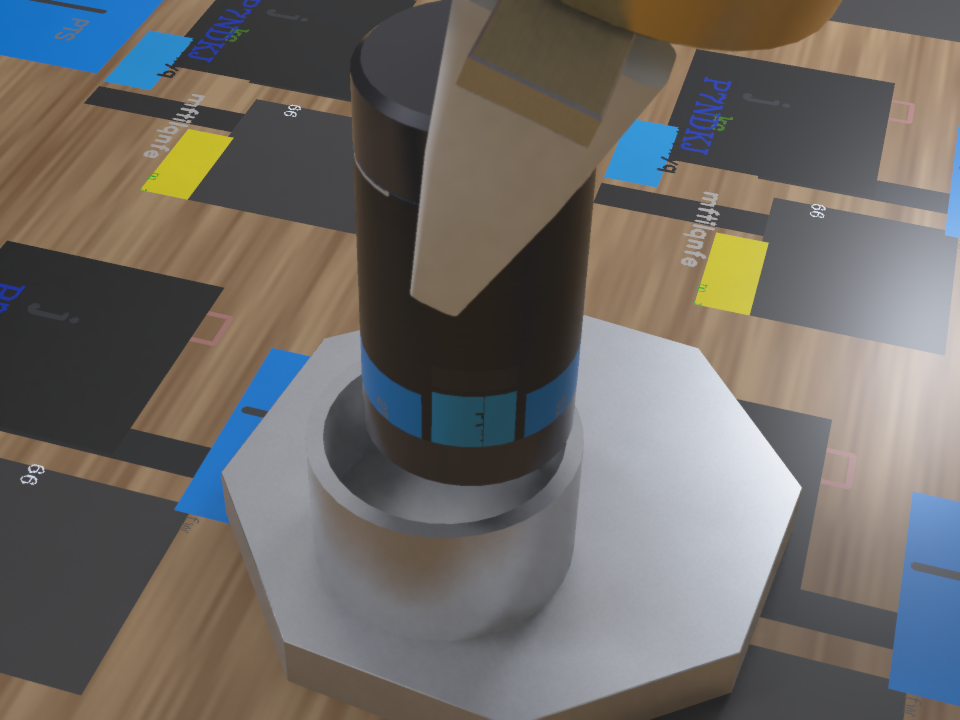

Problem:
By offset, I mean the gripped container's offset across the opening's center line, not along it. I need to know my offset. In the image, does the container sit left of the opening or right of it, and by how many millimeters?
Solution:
Right of it, 5.4 mm

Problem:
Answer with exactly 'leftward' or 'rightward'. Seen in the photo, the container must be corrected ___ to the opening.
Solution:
leftward

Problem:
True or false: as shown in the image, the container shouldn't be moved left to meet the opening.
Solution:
False

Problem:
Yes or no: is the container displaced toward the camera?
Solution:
Yes

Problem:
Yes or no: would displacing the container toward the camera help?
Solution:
No

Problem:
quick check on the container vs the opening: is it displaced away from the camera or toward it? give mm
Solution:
toward the camera, 6.2 mm
